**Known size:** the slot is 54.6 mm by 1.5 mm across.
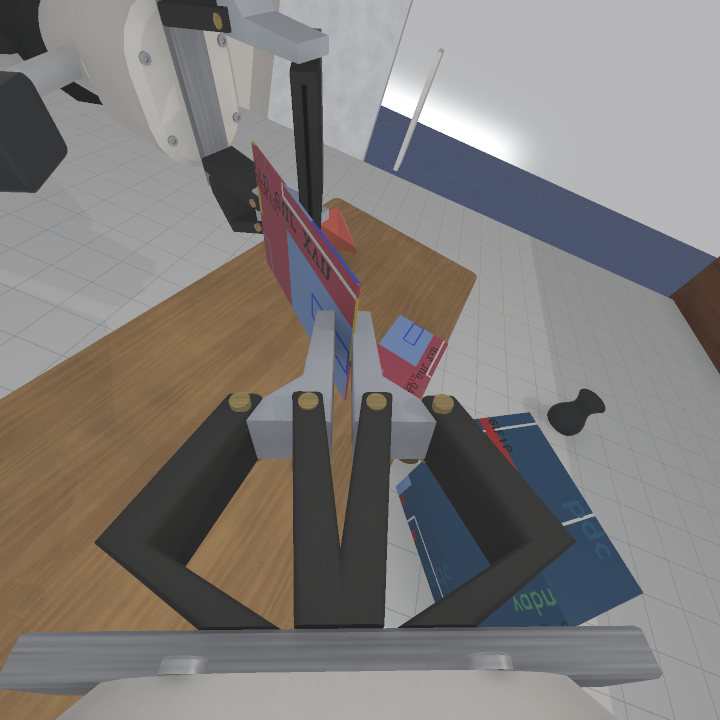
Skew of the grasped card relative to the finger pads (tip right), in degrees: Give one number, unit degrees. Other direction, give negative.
-27

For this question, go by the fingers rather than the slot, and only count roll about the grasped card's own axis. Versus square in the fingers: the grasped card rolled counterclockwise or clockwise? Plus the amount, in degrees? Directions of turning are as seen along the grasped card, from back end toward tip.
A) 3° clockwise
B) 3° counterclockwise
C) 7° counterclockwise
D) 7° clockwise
A

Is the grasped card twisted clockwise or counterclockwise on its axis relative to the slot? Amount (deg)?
Clockwise, 2°

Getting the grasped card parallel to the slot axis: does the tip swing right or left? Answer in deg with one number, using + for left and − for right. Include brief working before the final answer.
Tip at (261, 209)
50 mm back along its center line: (305, 281)
If it were straight, that would be at (242, 293)
The difference has a component of 60.2 px right
At about 2.93 px/mm, that's 60.2 / 2.93 = 20.5 mm
Its back end leans asin(20.5 / 50) = 24° that way, so its tip points left
Final answer: -24

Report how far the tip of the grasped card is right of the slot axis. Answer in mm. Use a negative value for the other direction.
-15.5

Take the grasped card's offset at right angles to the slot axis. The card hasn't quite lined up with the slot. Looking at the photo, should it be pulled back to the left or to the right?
It should be pulled back to the right.

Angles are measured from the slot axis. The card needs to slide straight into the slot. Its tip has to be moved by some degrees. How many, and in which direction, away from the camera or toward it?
9 degrees, toward the camera.

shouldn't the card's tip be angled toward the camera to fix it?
yes

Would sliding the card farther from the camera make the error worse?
Yes

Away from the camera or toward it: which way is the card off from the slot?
away

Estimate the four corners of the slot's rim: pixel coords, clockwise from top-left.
(301, 88), (305, 89), (312, 223), (309, 223)

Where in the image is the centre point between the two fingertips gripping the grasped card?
(343, 331)

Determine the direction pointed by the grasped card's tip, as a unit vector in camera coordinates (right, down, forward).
[-0.45, -0.72, 0.52]

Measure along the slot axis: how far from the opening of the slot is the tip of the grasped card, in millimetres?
7.4 mm

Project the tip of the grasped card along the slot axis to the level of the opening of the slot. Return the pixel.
(263, 200)
